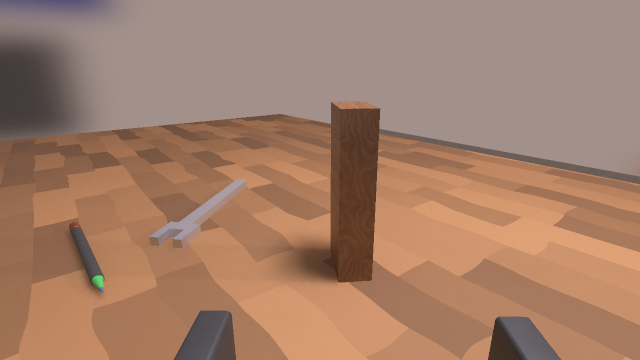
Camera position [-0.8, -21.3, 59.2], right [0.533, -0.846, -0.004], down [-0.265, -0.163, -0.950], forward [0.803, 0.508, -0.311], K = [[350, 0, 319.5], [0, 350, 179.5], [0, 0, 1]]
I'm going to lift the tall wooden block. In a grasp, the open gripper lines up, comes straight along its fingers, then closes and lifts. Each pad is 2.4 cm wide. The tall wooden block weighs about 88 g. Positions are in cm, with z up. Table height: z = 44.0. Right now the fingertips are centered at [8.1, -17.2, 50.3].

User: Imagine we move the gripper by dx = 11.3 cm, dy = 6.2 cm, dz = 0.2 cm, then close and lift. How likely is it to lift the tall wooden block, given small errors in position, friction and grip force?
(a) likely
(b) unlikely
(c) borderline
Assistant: c
